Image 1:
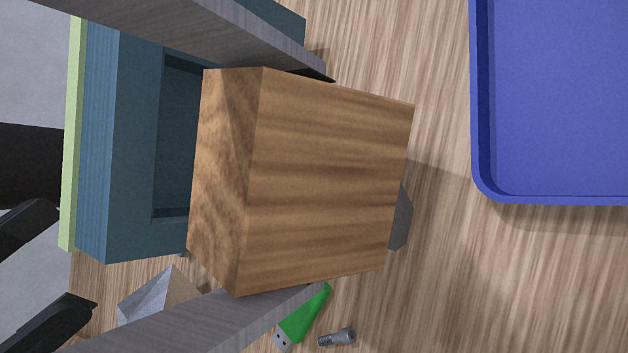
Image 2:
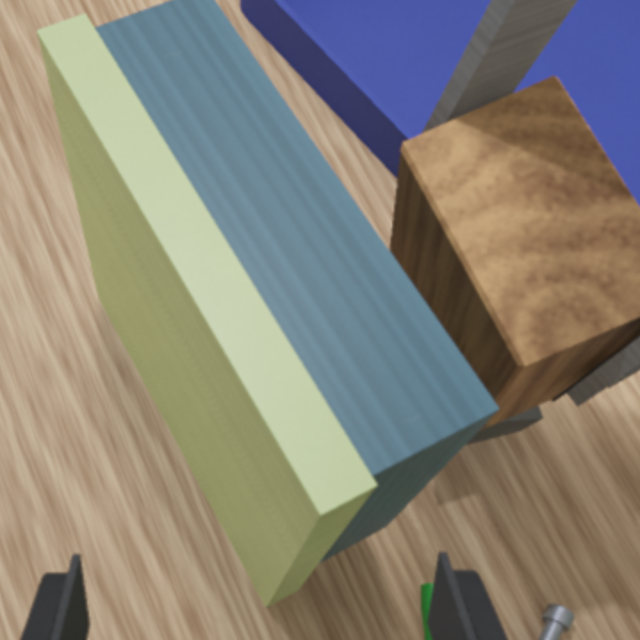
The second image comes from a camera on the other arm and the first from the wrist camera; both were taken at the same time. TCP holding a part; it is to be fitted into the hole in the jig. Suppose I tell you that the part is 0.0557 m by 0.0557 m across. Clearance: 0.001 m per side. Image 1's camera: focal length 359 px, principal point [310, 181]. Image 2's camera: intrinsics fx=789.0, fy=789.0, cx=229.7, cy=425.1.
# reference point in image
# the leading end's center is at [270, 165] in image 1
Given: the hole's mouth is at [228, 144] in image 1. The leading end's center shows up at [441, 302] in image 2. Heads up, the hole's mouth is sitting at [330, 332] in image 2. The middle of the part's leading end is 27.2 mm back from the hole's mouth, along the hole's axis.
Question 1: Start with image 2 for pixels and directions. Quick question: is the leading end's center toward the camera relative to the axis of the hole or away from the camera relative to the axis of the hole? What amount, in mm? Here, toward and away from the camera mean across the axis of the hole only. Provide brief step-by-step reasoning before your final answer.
Image 2: leading end at [441, 302], hole at [330, 332]
Image 1: leading end at [270, 165], hole at [228, 144]
Let g be the gap along the axis, d the offset away from image 2's camera, and s the offset downward in image 2
s ≈ 5.1 mm
In image 2 it looks 27.0 mm out along the axis: 0.93 g - 0.36 d + 0.01 s = 27.0
In image 1 it looks 14.7 mm out along the axis: 0.62 g + 0.75 d + 0.24 s = 14.7
Solving: g = 27.2 mm, d = -4.5 mm
=> Toward, 4.5 mm
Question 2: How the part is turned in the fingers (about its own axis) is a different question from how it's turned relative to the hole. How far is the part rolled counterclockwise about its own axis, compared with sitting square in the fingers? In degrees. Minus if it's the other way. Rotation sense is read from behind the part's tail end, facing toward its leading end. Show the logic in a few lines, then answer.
Across its leading end, its midline runs from [393, 211] to [493, 401]
Square in the fingers, that would run from [393, 209] to [492, 402]
So it's rolled about 2° clockwise
=> -2
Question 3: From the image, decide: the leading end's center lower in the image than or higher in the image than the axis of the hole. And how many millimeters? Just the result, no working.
Lower, 5.1 mm
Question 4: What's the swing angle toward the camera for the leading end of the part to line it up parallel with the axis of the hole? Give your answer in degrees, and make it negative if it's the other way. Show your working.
Leading end at [441, 302]
30 mm back along its center line: [558, 251]
If it were straight, that would be at [541, 254]
The difference has a component of 19.4 px toward the camera
At about 2.67 px/mm, that's 19.4 / 2.67 = 7.3 mm
Its tail end leans asin(7.3 / 30) = 14° that way, so its leading end points away from the camera
=> 14
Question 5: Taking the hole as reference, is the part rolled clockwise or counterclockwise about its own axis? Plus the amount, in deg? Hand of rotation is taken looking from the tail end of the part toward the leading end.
Counterclockwise, 2°
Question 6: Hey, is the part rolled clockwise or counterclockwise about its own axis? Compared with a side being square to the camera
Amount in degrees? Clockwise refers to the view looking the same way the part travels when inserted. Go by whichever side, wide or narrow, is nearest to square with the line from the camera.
Clockwise, 18°
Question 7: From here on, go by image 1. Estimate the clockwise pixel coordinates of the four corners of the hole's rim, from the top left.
[168, 52], [283, 89], [272, 211], [156, 219]
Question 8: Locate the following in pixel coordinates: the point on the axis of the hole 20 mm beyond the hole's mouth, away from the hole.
[262, 147]
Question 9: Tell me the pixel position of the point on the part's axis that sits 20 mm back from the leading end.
[302, 177]
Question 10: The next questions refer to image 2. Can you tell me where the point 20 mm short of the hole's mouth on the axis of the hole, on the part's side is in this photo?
[400, 299]
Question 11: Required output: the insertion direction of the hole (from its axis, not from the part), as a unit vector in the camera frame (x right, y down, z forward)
[-0.88, 0.43, -0.20]
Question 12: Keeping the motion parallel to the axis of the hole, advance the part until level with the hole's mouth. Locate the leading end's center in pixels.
[345, 349]
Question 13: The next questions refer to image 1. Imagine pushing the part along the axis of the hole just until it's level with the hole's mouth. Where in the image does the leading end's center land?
[222, 159]
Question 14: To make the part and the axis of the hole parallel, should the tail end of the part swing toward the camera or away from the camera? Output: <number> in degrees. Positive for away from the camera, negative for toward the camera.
13
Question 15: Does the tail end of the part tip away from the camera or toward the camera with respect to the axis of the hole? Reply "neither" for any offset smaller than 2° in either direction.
Toward
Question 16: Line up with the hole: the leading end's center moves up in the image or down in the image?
Up
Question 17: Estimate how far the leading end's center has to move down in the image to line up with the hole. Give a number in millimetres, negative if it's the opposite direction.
-6.3
